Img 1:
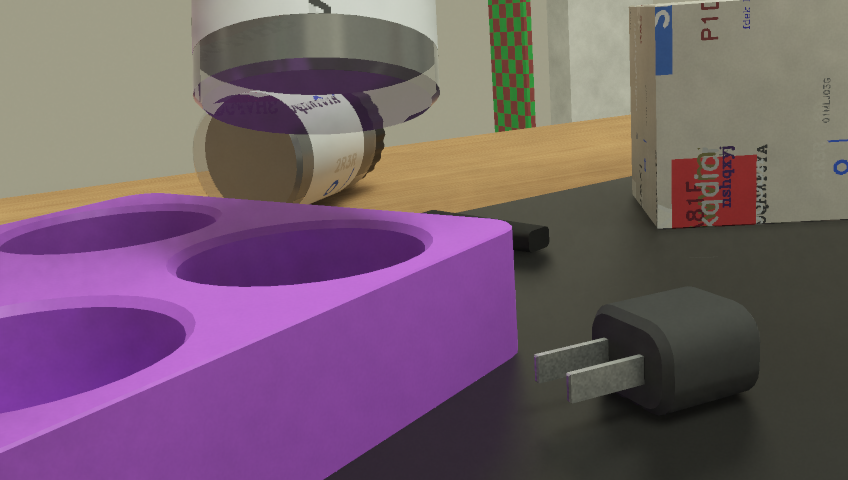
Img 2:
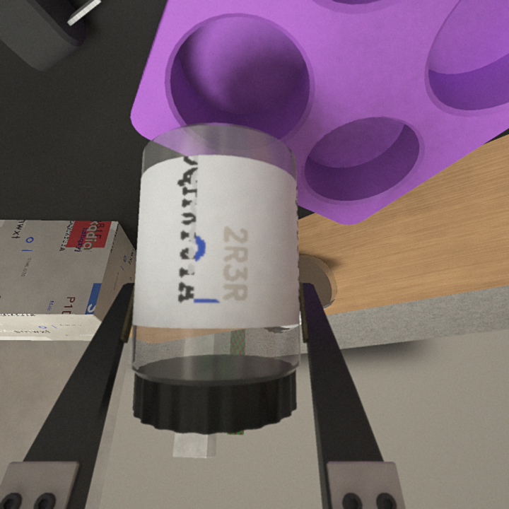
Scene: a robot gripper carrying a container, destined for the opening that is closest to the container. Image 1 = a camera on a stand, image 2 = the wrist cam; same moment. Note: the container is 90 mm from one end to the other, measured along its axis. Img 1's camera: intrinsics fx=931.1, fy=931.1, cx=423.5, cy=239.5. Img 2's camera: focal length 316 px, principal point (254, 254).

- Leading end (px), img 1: (318, 106)
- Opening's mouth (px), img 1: (301, 248)
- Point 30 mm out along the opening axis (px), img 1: (288, 126)
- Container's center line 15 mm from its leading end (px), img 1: (316, 45)
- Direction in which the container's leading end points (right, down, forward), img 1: [0.05, 0.99, -0.14]
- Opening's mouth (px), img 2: (240, 98)
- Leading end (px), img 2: (221, 161)
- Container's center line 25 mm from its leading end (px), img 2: (220, 223)
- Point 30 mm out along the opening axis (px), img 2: (238, 146)
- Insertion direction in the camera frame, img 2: [0.00, -0.86, 0.50]
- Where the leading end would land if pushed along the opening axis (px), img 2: (225, 107)
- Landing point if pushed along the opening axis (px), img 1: (331, 242)
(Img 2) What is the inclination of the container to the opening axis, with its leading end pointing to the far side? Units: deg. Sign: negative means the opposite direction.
-21
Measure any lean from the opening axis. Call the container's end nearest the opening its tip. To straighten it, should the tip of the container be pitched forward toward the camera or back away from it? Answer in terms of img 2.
The tip should be pitched back away from the camera.
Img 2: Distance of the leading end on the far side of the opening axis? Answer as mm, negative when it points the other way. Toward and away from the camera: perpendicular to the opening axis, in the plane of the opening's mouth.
5.0
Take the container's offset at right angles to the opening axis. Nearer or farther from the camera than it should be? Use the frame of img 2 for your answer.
farther
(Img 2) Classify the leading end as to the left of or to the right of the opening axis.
Left
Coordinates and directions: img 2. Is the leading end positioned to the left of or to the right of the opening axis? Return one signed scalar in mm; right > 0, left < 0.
-6.3
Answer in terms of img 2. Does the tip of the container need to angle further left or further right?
Further right
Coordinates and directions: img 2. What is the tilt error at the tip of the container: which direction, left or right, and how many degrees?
Left, 2°
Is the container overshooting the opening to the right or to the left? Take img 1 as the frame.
right
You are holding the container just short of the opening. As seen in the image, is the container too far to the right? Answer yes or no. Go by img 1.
Yes
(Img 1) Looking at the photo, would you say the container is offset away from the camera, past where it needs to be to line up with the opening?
Yes
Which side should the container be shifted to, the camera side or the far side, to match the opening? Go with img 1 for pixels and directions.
The camera side, 3.0 mm.
